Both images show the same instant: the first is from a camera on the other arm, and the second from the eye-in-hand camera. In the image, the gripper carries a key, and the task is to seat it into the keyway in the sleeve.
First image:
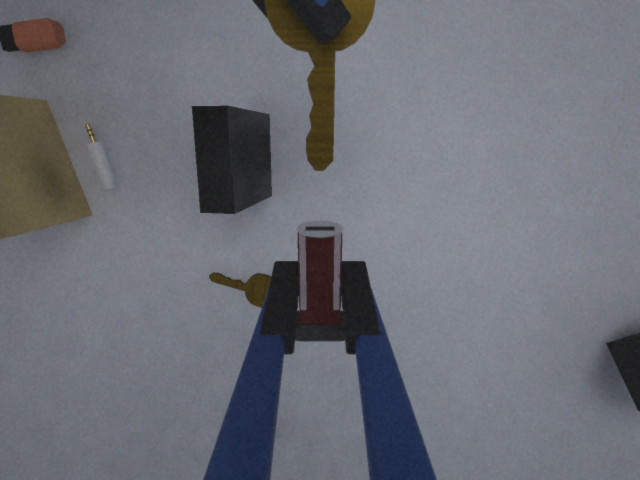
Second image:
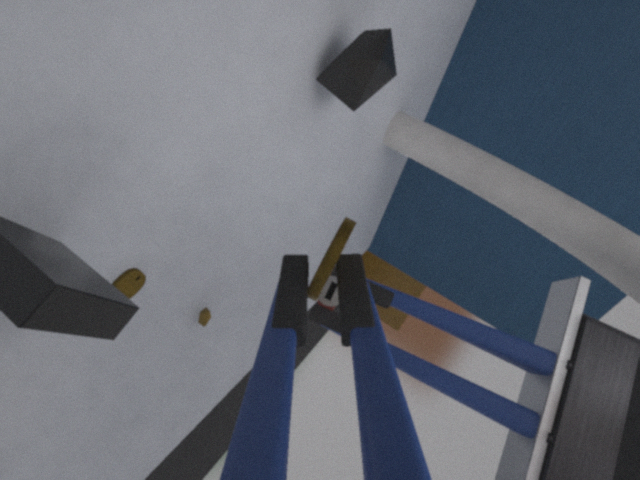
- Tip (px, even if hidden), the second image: (322, 281)
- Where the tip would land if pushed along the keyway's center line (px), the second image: (322, 287)
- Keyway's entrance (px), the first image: (319, 228)
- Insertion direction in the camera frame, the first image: [0.00, 0.92, 0.39]
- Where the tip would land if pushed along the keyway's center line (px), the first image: (319, 223)
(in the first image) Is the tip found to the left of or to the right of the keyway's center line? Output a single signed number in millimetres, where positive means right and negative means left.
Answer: -0.1
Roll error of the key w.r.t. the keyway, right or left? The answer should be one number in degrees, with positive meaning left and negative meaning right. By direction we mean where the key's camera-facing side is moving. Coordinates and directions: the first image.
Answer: 3
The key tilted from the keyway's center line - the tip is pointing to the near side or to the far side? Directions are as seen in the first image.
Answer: Far side
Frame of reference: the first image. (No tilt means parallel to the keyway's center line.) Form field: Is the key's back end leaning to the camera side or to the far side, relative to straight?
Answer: The back end leans 4° to the camera side.
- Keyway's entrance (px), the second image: (331, 290)
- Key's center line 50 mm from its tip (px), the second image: (332, 254)
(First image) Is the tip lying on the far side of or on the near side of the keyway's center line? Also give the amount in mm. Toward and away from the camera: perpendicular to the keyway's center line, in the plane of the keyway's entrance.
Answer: Far side, 4.1 mm
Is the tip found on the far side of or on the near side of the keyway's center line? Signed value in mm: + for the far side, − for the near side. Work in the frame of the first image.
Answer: 4.1
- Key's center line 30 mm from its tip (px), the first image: (319, 52)
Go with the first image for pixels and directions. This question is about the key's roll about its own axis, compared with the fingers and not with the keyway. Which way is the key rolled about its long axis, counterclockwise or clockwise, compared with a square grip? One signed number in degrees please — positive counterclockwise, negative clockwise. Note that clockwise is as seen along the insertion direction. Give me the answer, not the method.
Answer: -28
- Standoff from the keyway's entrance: 16.4 mm
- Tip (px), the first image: (319, 169)
